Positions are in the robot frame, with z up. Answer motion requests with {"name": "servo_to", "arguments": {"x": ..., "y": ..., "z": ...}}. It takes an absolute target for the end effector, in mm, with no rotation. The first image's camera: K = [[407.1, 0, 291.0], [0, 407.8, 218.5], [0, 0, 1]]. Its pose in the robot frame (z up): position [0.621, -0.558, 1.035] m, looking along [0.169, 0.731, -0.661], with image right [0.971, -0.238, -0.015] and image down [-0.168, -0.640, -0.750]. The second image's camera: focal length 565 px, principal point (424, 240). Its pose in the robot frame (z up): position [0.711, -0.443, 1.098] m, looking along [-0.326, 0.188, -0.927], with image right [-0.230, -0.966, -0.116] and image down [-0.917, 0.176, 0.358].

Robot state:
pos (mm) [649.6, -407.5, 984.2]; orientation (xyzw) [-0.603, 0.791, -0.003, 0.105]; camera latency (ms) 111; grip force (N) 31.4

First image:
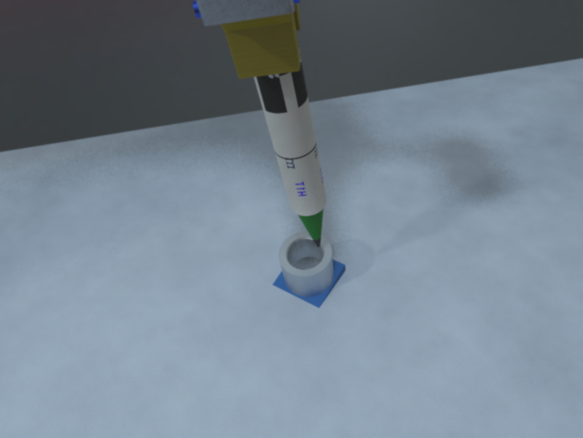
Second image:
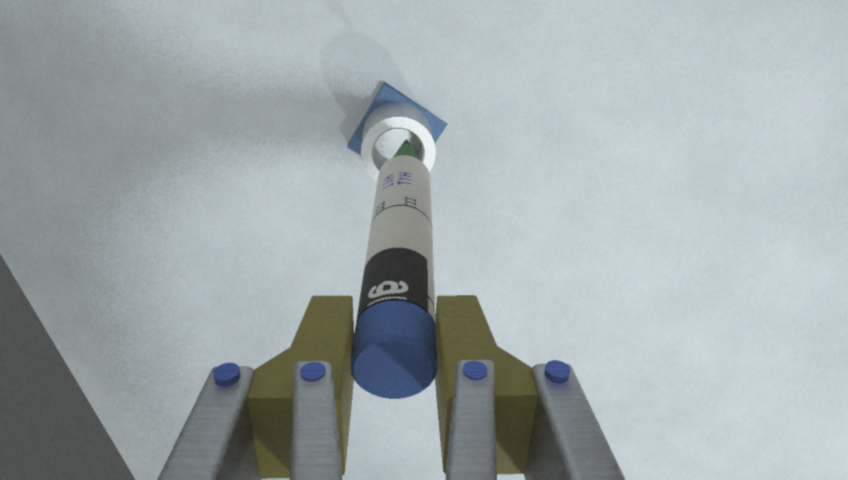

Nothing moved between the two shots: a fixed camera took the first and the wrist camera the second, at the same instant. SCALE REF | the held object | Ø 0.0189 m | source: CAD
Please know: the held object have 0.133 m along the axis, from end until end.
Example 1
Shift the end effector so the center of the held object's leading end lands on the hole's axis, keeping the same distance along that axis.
{"name": "servo_to", "arguments": {"x": 641.8, "y": -402.2, "z": 983.8}}
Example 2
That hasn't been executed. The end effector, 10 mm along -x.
{"name": "servo_to", "arguments": {"x": 639.6, "y": -407.5, "z": 984.2}}
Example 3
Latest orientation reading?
[-0.603, 0.791, -0.003, 0.105]
